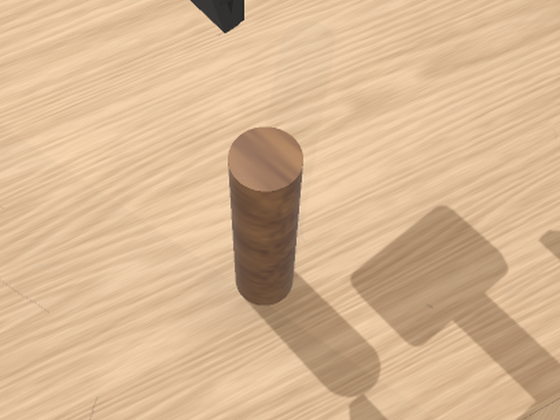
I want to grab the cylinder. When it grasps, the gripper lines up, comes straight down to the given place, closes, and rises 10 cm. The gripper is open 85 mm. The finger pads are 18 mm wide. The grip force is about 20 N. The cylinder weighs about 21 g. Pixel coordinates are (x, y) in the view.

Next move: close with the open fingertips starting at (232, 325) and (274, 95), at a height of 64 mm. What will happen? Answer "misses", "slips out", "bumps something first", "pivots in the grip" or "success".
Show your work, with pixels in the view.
Way in: clear.
The fingers overlap it by 24 mm from their tips.
Width at the pads: 22 mm
Once gripped, the pads press on it head-on.
Weight: about 21 g
Center of mass: (264, 227), 4 mm horizontally from the middle of where it's gripped
The pads can hold that.
Answer: success
